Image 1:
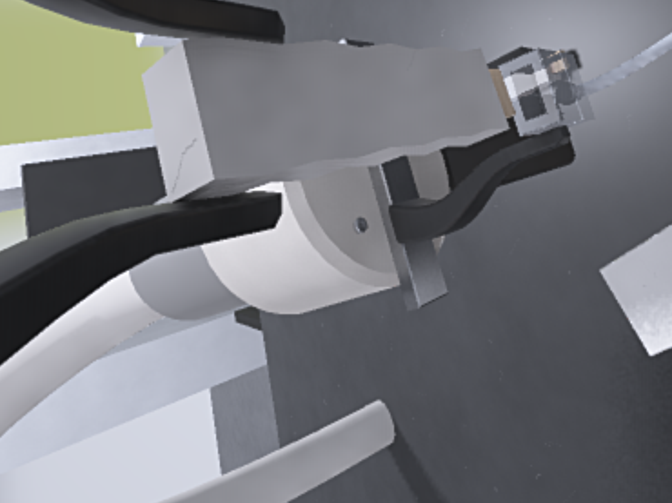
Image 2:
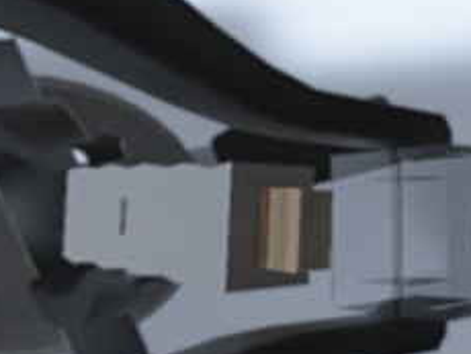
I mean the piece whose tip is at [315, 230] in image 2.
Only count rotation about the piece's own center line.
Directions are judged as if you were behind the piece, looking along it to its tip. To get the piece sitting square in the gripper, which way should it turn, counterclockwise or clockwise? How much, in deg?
clockwise, 19°
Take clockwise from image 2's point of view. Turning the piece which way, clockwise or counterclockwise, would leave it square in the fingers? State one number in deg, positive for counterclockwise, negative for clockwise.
19
